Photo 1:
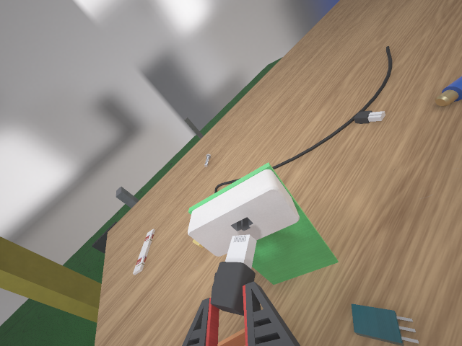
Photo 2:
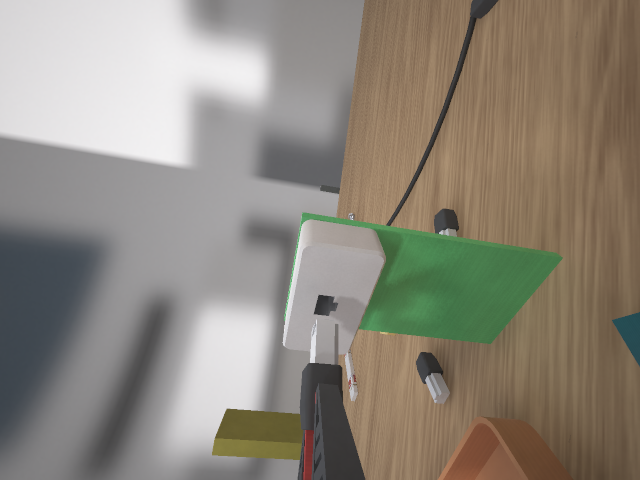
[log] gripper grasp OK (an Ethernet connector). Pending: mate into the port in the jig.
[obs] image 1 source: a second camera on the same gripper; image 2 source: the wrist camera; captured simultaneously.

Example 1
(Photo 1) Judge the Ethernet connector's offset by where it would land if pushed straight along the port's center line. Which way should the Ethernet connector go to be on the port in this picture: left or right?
left

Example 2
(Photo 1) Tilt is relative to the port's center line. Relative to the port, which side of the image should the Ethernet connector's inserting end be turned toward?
Left

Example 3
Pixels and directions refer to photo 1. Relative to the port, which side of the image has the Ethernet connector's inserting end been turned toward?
Right

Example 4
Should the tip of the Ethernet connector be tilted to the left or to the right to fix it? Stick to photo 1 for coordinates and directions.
The tip should be tilted to the left.

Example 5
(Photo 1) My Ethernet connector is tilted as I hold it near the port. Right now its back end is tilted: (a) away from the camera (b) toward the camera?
a

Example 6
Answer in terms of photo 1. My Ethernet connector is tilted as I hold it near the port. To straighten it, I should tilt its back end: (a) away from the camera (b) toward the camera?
b

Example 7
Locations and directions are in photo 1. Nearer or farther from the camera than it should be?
nearer

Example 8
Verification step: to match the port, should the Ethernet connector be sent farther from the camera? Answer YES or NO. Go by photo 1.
YES

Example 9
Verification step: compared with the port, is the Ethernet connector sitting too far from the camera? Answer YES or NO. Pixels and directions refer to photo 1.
NO
